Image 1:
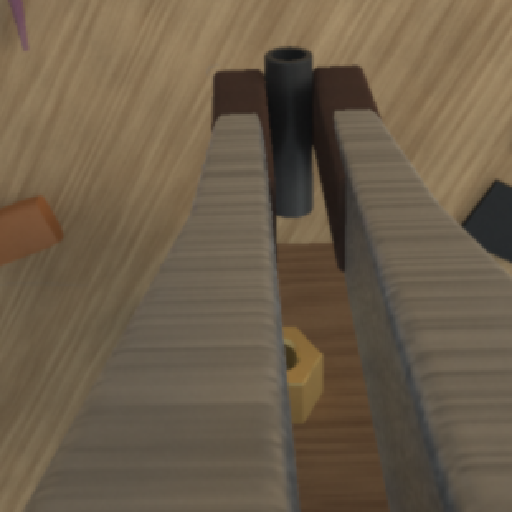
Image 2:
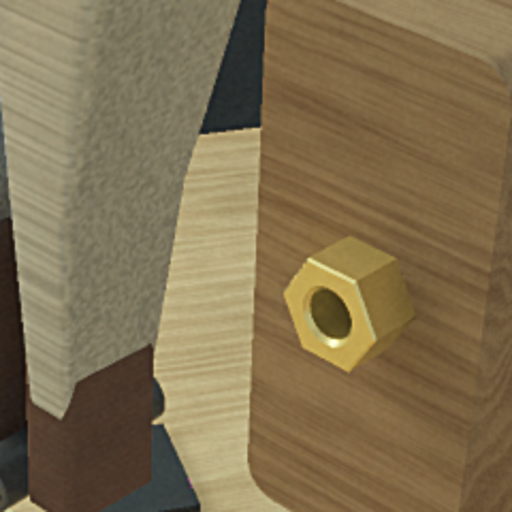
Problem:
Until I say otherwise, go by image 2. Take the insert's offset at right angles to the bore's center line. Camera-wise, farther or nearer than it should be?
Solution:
Farther
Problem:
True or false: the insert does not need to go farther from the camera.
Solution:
True
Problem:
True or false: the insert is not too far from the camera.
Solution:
False
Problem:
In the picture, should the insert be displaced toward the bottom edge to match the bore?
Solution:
Yes
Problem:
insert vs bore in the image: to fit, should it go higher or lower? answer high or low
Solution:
low
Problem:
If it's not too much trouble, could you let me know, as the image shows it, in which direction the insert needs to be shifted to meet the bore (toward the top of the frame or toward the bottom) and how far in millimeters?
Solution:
Toward the bottom of the frame, 3.7 mm
